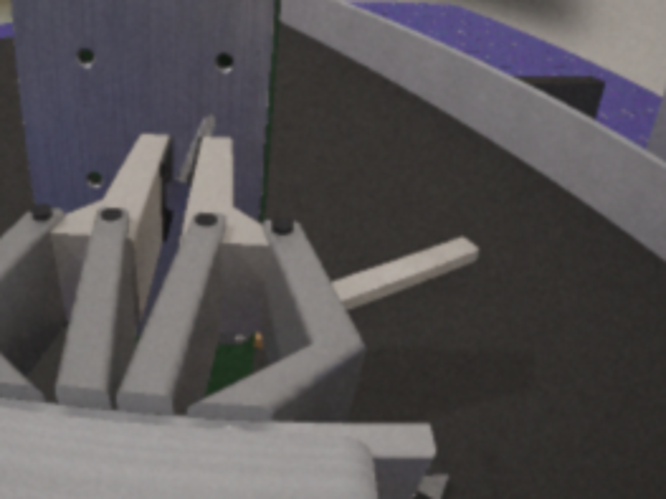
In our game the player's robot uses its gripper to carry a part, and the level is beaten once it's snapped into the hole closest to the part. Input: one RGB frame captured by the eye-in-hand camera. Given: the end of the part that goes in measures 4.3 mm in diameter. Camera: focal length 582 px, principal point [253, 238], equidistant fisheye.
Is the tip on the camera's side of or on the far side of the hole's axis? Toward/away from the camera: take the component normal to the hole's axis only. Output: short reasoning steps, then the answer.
Tip at [212, 115], hole at [224, 62]
Gap along the axis ≈ 41.4 mm
Pushed straight in, it lands at [224, 76]
Its miss has a component of 13.9 px away from the camera
Scale that way ≈ 2.37 px/mm
Offset = 13.9 / 2.37 = 5.9 mm
So: far side
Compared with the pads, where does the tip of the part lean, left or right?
right
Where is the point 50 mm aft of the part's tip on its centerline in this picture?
[181, 187]
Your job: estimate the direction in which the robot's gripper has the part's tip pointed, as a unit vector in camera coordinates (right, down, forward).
[0.10, -0.56, 0.83]
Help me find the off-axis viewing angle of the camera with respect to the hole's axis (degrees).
18°
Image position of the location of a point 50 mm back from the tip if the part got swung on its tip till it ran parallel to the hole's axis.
[189, 187]
